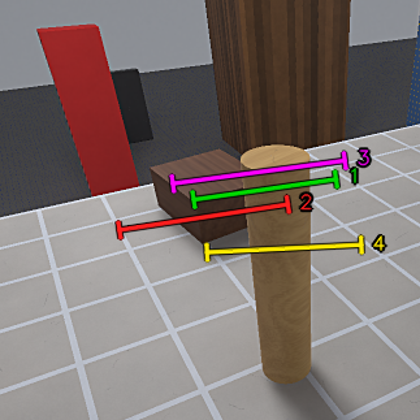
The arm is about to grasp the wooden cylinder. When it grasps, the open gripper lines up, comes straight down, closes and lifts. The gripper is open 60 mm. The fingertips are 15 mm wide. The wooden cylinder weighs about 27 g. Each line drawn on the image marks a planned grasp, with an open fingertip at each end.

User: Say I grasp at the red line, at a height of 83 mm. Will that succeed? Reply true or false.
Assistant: false
